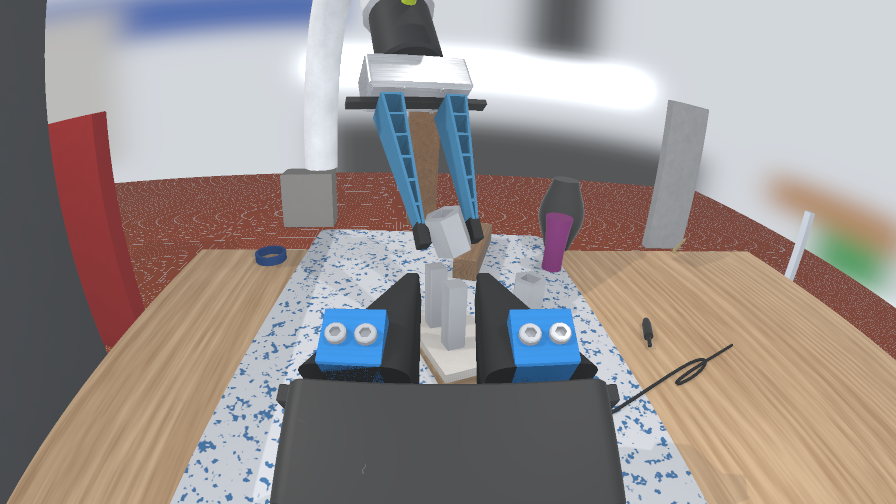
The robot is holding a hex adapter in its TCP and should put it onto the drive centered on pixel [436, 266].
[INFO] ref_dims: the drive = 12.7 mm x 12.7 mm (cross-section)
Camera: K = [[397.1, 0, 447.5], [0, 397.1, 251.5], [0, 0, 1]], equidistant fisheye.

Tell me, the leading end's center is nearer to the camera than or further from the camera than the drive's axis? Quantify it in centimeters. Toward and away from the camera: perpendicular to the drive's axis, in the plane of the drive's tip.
further, 2.11 cm
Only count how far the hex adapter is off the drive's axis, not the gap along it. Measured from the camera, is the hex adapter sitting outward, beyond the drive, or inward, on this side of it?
Outward
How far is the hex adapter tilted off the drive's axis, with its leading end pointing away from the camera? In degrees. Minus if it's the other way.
+7
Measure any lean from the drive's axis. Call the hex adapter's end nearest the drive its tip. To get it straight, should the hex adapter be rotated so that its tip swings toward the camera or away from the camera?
Toward the camera
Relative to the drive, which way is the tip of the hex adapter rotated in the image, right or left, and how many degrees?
Right, 19 degrees
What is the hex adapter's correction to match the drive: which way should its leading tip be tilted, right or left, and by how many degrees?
Left, 19 degrees
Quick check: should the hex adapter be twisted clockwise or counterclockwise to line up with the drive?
clockwise
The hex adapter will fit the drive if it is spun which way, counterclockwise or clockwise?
clockwise
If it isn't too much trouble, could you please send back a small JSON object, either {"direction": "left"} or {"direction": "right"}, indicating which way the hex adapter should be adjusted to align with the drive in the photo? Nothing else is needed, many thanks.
{"direction": "left"}
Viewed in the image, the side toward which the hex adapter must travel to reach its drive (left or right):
Left
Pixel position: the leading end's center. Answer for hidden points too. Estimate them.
(455, 249)
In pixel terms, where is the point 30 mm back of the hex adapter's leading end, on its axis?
(442, 213)
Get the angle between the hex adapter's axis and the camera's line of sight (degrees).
65 degrees
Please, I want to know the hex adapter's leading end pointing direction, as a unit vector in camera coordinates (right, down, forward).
[0.31, 0.85, 0.43]
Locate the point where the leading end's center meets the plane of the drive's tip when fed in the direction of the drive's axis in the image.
(454, 255)
